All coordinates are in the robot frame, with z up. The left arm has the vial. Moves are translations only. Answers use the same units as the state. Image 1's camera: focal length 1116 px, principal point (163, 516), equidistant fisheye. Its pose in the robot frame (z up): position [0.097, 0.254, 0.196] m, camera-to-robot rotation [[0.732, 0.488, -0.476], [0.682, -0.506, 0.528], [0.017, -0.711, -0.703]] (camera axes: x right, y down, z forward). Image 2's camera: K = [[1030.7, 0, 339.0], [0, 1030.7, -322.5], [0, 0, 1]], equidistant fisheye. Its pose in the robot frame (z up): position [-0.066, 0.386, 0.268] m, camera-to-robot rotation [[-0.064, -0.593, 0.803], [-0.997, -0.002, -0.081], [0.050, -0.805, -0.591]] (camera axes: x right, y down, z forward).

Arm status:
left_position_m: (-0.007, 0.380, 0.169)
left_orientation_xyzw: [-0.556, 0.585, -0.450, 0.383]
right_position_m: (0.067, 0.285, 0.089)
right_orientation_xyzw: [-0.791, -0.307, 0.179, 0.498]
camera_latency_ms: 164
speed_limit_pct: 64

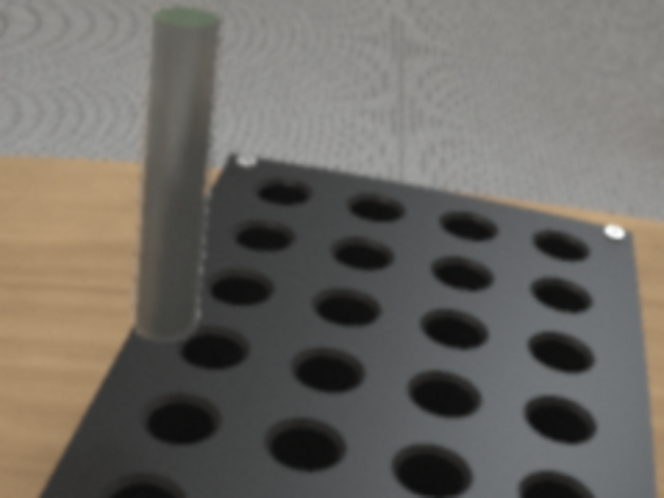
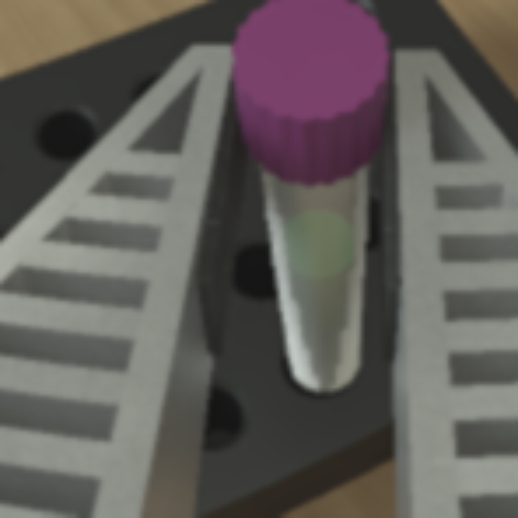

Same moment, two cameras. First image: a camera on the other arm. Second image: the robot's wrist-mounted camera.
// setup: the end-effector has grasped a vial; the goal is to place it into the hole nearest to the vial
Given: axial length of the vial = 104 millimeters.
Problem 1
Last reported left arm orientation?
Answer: [-0.556, 0.585, -0.450, 0.383]

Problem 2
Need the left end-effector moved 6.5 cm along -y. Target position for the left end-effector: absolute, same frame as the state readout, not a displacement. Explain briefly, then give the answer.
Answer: Now at (-0.007, 0.380, 0.169)
Move by (0.000, -0.065, 0.000)
x: -0.007 + 0.000 = -0.007
y: 0.380 - 0.065 = 0.315
z: 0.169 + 0.000 = 0.169
Answer: (-0.007, 0.315, 0.169)

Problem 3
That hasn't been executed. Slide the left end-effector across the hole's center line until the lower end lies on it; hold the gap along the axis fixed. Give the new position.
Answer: (-0.002, 0.380, 0.169)
